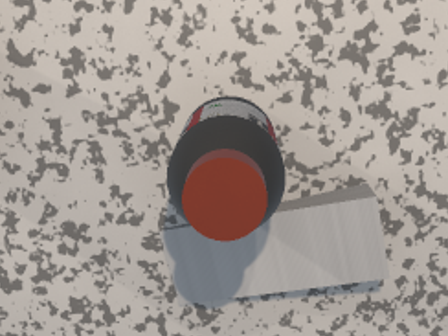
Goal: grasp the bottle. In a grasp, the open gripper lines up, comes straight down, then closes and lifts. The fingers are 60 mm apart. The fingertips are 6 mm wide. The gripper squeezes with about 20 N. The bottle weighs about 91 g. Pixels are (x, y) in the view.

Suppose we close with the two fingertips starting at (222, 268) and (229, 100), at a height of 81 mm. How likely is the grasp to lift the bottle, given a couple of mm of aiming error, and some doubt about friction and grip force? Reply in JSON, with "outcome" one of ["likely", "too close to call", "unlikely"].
{"outcome": "likely"}
